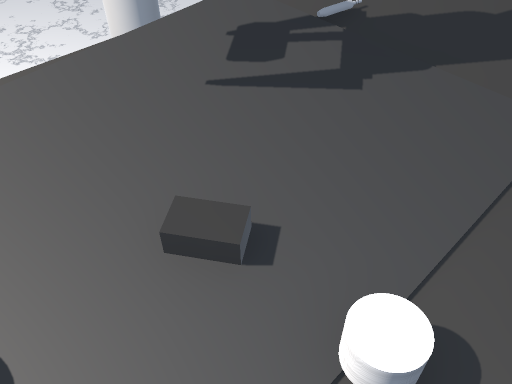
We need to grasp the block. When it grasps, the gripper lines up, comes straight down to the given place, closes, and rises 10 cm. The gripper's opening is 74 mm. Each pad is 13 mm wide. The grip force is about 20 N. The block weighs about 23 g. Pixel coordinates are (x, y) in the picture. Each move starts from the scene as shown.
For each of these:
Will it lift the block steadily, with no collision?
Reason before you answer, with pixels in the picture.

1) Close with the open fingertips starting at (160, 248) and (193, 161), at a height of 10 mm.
Way in: clear.
The fingers overlap it by 9 mm from their tips.
They meet a corner or a slope.
That's too steep for friction to hold.
Answer: No

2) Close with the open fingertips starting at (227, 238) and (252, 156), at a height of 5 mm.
Way in: a finger hits the block at (235, 224).
Answer: No

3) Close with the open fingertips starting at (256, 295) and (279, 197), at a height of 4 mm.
Way in: clear.
Between the pads: nothing. They close 6 mm to the side of it.
Answer: No

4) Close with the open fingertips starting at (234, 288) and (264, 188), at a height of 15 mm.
Way in: clear.
The fingers overlap it by 4 mm from their tips.
Width at the pads: 28 mm
Once gripped, the pads press on it head-on.
Weight: about 23 g
Center of mass: (207, 229), 23 mm horizontally from the middle of where it's gripped
The pads can hold that.
Answer: Yes

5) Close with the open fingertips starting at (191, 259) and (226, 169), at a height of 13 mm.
Way in: clear.
The fingers overlap it by 6 mm from their tips.
Width at the pads: 28 mm
Once gripped, the pads press on it head-on.
Weight: about 23 g
Center of mass: (207, 229), 1 mm horizontally from the middle of where it's gripped
The pads can hold that.
Answer: Yes

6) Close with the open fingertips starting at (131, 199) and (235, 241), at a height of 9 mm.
Way in: a finger hits the block at (245, 226).
Answer: No
